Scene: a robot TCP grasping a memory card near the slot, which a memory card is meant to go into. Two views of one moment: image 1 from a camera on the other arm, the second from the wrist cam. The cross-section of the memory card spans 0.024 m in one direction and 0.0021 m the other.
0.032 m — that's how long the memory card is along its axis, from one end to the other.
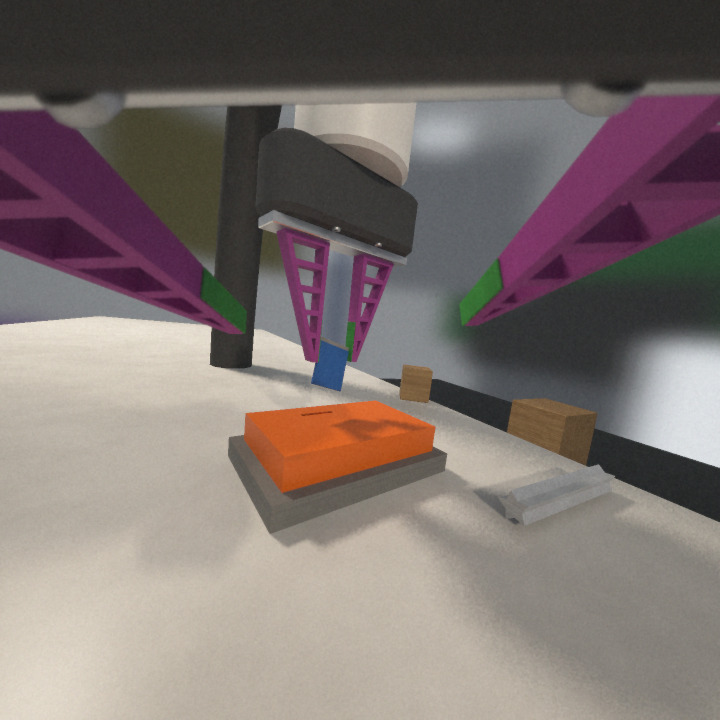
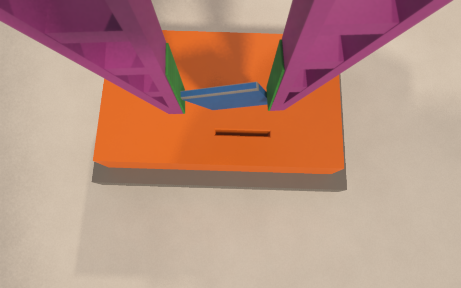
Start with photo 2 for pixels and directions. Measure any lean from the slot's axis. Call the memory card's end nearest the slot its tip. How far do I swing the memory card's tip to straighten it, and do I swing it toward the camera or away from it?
15°, toward the camera

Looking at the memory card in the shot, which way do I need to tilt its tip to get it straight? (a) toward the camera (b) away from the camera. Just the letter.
a

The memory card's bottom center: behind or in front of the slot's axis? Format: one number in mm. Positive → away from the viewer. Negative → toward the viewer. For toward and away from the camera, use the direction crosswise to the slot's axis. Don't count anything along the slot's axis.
5.7

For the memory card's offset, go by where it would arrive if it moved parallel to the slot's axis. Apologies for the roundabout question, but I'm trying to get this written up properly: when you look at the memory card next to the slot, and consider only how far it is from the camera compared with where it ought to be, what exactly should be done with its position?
Move it closer to the camera

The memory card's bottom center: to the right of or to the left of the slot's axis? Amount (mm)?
1.6 mm left

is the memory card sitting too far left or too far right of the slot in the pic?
too far left

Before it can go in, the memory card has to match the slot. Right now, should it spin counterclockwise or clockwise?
clockwise

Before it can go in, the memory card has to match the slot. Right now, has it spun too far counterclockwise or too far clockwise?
counterclockwise

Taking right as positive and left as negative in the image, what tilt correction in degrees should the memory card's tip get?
-14°
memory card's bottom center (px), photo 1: (326,387)
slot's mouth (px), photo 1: (318,413)
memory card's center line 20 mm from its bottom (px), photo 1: (332,359)
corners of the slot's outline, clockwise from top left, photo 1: (301,414), (332,411), (333,412), (302,415)
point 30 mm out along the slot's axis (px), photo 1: (322,370)
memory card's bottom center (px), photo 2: (242,104)
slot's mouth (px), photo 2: (242,132)
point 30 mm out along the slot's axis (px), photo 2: (245,109)
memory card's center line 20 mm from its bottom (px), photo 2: (227,96)
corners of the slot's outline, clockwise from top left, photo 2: (215,129), (269,130), (269,136), (215,134)
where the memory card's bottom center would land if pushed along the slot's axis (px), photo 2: (240,120)
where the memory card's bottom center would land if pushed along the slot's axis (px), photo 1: (323,415)
